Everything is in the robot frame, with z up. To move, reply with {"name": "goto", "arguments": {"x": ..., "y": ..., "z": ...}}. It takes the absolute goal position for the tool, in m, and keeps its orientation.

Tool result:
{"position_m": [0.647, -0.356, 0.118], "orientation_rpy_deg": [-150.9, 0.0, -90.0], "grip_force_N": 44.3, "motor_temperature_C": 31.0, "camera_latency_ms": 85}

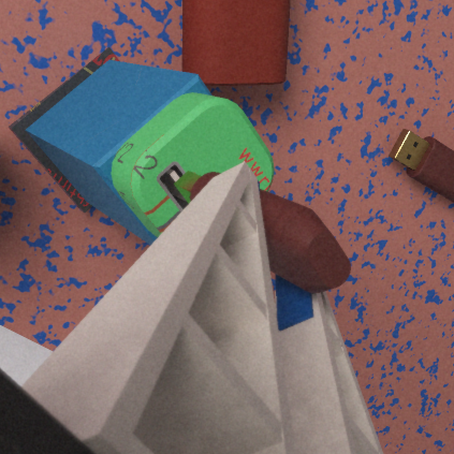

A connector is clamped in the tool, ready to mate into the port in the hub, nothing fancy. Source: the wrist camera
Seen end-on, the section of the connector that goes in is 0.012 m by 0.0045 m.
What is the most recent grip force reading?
44.3 N
